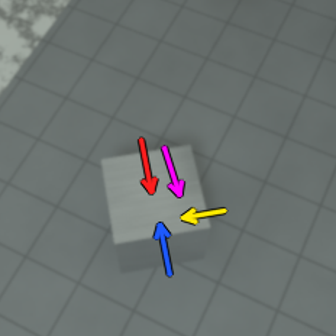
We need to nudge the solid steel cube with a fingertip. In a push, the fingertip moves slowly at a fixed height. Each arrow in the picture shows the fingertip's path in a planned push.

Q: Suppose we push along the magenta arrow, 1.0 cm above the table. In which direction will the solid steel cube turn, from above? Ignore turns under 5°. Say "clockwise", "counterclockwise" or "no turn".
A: clockwise

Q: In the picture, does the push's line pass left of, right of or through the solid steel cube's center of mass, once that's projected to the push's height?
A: Right of it

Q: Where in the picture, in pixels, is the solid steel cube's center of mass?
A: (154, 211)

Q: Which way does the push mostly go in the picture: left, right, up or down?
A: down

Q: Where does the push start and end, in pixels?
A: From (164, 147) to (179, 194)
